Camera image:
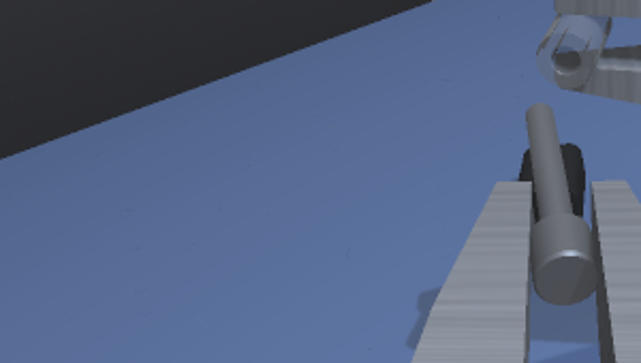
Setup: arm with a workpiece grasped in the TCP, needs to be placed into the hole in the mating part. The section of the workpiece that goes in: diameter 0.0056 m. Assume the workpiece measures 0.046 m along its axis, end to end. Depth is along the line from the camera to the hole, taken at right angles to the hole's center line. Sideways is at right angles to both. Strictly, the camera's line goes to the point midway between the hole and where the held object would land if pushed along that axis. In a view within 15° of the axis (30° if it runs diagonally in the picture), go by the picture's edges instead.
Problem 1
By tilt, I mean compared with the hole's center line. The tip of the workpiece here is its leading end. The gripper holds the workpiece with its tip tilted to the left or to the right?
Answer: The tip is tilted to the left.
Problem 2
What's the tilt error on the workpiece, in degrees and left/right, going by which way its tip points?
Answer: 19° left
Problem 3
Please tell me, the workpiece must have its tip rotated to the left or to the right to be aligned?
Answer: To the right.
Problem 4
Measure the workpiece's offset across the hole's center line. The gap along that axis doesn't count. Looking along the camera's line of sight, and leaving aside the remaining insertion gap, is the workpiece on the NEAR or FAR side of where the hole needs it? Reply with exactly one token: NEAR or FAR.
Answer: FAR
